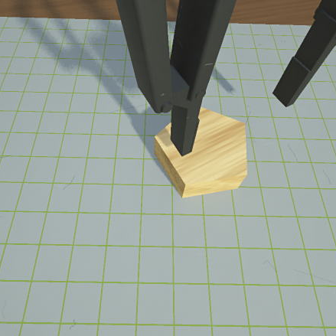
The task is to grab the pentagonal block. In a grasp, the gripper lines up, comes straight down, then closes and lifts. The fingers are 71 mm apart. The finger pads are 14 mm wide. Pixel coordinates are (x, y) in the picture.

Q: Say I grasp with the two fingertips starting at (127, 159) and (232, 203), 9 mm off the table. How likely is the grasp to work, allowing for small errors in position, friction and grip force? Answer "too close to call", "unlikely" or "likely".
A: unlikely
